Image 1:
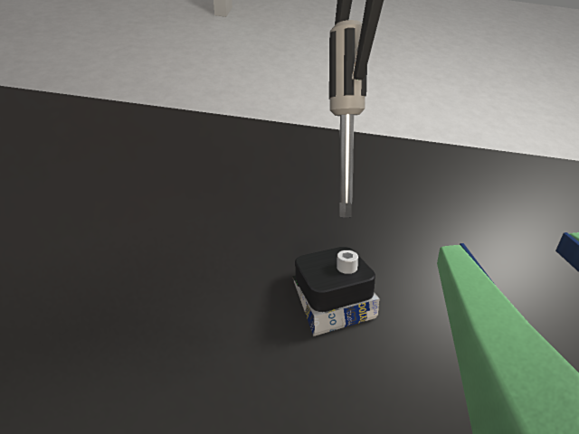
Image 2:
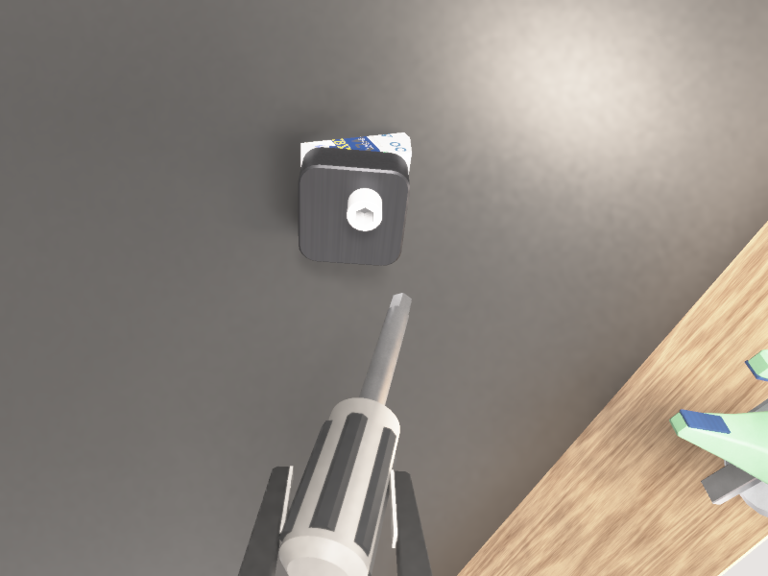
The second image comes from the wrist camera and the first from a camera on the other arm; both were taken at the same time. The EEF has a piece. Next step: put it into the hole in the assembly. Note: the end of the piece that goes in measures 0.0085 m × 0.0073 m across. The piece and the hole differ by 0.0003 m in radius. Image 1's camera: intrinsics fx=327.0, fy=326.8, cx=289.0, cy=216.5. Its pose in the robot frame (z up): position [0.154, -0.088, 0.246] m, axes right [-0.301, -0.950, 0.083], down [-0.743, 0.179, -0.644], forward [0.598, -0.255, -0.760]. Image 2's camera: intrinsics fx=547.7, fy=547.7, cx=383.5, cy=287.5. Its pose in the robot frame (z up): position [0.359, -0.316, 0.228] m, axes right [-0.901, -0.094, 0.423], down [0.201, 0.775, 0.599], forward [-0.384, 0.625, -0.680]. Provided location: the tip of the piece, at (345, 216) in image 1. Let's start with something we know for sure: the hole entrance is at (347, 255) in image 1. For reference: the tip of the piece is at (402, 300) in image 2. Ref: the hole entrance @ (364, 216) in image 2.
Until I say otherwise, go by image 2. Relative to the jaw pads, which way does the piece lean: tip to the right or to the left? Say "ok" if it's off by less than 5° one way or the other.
Right

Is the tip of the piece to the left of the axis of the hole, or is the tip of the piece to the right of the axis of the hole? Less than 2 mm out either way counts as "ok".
Right

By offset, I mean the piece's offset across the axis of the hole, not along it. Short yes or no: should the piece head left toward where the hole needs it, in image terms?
Yes

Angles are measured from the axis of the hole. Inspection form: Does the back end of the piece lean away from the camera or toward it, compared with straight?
The back end leans 7° toward the camera.

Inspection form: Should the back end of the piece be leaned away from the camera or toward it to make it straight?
The back end should be leaned 7° away from the camera.

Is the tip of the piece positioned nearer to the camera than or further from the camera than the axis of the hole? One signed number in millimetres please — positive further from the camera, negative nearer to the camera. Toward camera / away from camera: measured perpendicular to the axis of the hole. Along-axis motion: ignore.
13

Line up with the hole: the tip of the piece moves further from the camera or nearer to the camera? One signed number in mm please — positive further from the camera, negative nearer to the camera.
-13

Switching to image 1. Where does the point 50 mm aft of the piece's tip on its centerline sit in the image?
(346, 138)

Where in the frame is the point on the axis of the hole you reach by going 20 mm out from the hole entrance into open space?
(348, 232)

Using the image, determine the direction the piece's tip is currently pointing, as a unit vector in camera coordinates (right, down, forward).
[0.03, 0.97, 0.23]

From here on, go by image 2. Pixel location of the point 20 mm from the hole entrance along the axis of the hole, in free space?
(363, 242)

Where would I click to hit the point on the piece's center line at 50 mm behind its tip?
(376, 386)

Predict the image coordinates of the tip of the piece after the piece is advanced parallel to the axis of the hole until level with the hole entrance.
(398, 240)

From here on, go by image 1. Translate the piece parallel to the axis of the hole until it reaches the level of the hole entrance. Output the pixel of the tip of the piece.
(343, 270)
